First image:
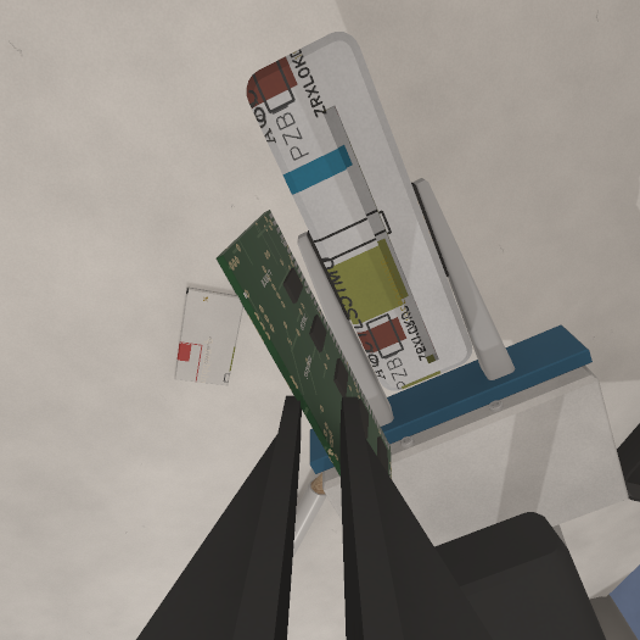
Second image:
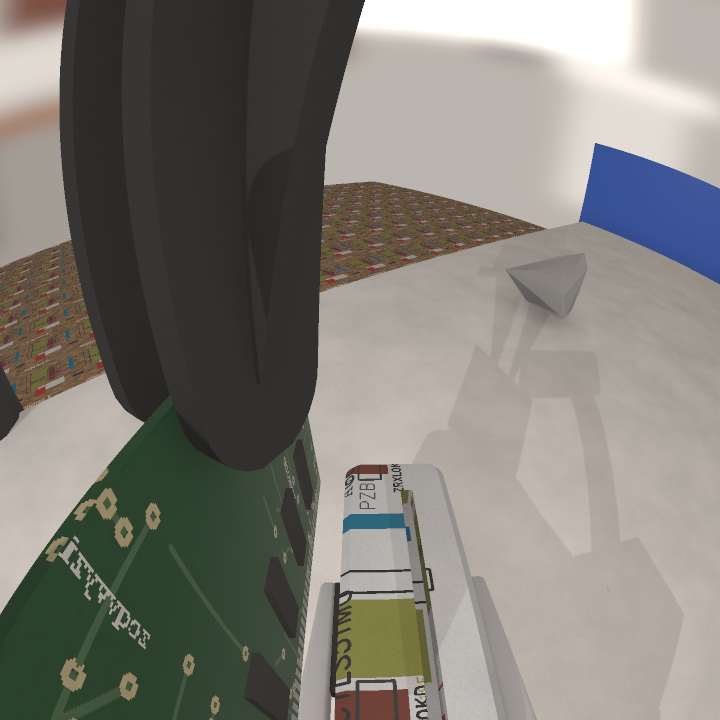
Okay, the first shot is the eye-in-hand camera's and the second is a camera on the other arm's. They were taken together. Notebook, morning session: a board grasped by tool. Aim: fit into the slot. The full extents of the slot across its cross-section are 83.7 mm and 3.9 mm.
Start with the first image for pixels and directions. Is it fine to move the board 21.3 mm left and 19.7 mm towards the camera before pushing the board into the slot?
No. That move goes the wrong way. Swing the board's rear end 5 degrees right, pivoting on its leading end. Move the board 21.3 mm right and 19.7 mm towards the camera. Then push it straight in.

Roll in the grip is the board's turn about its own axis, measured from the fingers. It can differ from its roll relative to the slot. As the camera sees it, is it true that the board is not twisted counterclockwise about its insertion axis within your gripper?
No
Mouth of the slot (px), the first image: (386, 247)
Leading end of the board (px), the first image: (333, 340)
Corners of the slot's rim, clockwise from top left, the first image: (322, 111), (334, 105), (439, 359), (428, 363)
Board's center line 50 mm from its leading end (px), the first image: (317, 430)
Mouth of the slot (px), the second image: (422, 602)
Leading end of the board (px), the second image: (301, 625)
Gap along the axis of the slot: 17.3 mm
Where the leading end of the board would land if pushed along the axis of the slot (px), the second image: (311, 659)
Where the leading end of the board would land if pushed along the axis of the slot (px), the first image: (333, 321)

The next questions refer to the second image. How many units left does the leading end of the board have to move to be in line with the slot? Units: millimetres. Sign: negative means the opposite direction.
-24.0

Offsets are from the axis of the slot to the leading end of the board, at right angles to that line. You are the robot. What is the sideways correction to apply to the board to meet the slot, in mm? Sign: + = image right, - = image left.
+24.0 mm

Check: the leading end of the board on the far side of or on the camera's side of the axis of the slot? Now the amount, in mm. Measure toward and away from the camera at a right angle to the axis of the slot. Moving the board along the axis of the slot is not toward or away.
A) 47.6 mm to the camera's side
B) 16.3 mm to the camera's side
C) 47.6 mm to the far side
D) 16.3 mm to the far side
B
